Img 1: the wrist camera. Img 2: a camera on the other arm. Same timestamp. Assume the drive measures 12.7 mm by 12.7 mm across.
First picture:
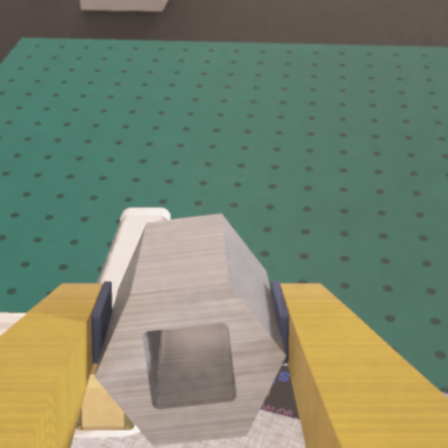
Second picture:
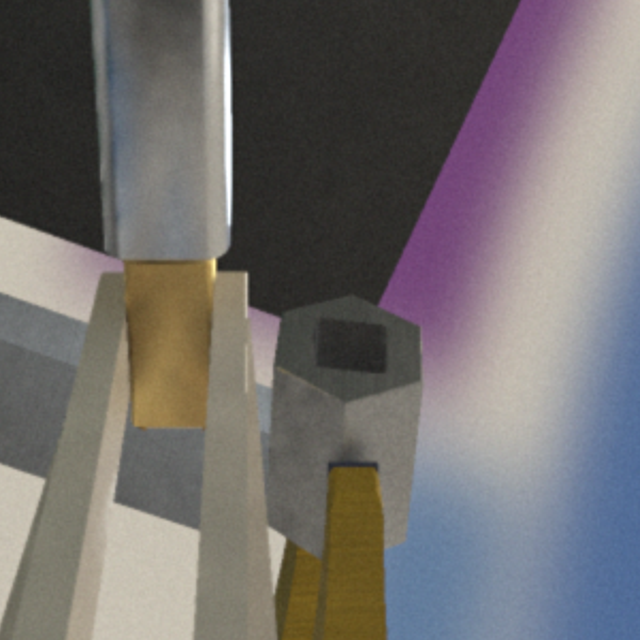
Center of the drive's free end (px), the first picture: (102, 407)
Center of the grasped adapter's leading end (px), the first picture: (192, 279)
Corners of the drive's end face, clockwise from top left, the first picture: (76, 383), (127, 383), (128, 430), (78, 430)
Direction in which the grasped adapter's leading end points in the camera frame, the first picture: [0.00, -0.21, 0.98]
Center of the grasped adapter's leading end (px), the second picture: (349, 344)
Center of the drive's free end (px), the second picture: (176, 407)
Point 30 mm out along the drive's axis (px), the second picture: (181, 548)
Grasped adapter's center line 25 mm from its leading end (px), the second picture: (340, 455)
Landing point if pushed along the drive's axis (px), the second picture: (350, 330)
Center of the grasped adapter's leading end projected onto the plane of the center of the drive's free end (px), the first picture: (192, 273)

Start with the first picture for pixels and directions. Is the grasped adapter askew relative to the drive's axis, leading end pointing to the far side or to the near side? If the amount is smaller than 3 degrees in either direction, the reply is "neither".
neither

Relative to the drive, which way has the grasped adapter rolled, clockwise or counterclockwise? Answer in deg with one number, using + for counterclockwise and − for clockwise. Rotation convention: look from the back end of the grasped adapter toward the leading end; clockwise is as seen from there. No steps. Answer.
+7

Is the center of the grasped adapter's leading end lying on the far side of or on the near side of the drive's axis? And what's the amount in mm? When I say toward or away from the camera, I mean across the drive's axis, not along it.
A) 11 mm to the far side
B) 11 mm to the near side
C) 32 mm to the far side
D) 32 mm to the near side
D

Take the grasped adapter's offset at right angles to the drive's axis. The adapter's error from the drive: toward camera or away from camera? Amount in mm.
Toward camera, 32 mm.

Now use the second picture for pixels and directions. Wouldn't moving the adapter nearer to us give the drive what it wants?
Yes

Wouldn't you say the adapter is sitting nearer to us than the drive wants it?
No
